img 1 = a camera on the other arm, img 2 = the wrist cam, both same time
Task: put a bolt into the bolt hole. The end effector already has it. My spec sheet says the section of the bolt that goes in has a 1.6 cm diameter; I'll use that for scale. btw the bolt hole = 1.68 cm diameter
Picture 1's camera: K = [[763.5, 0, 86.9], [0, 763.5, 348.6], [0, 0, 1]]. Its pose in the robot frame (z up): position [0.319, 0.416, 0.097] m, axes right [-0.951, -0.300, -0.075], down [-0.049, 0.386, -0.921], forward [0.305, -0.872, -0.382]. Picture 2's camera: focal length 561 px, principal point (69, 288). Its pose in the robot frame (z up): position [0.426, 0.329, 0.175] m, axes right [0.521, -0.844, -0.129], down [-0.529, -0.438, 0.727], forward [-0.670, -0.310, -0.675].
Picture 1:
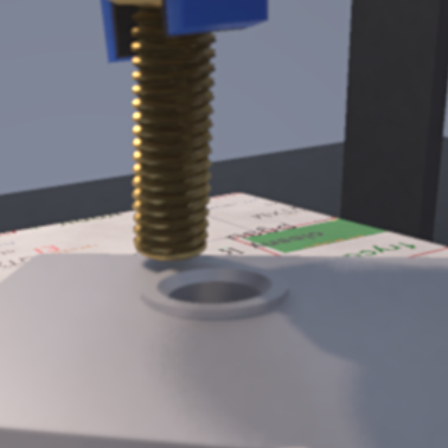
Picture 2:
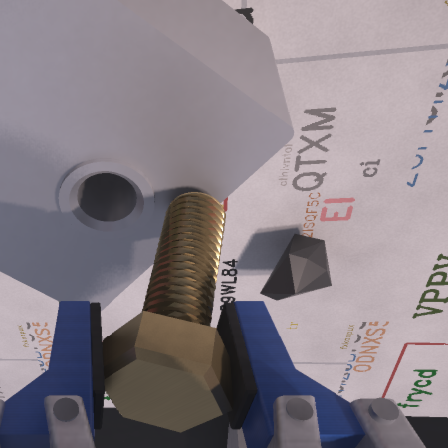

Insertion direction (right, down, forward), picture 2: [0.13, -0.73, 0.67]
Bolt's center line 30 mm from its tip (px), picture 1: (173, 101)
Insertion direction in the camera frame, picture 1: [0.08, 0.92, 0.38]
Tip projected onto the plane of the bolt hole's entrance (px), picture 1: (170, 252)
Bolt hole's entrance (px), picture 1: (213, 284)
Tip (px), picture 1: (170, 246)
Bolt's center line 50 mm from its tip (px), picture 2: (167, 360)
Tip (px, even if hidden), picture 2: (196, 214)
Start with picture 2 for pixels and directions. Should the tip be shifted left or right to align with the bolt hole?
Left
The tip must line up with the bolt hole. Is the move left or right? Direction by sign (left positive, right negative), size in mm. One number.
24.4
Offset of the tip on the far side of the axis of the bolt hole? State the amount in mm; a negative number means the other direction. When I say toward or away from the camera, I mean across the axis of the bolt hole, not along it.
2.2
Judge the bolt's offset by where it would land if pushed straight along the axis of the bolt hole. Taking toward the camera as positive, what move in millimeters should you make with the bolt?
2.2 mm
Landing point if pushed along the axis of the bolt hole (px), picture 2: (195, 211)
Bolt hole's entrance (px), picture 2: (106, 202)
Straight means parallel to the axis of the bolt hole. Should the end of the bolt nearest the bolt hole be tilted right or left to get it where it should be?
left
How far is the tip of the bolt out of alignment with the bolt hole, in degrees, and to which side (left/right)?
8 degrees, right
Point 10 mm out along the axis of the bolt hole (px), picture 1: (213, 231)
